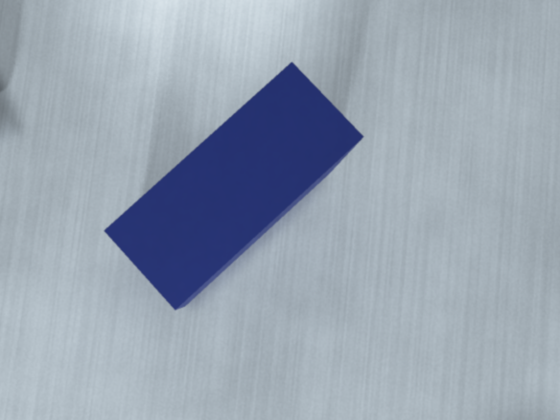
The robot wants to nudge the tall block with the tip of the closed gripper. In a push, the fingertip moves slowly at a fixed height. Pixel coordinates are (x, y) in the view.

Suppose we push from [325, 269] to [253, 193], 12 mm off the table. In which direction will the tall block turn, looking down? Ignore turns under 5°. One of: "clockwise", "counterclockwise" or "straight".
counterclockwise
